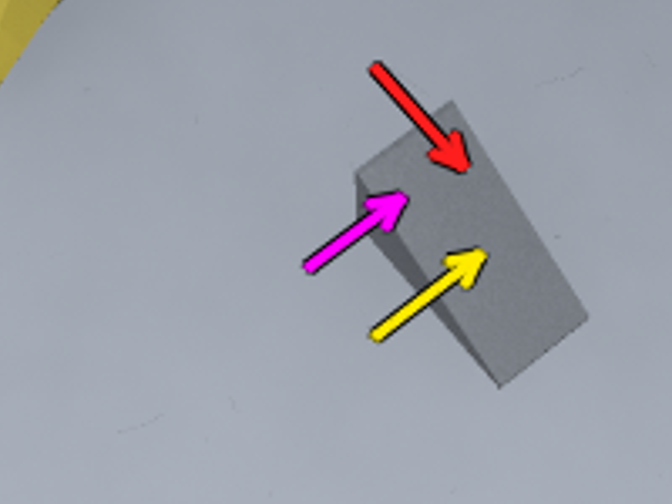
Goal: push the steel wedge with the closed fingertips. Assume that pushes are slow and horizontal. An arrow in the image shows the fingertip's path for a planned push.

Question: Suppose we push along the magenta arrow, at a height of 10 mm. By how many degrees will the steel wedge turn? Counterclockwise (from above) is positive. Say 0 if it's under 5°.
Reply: -32
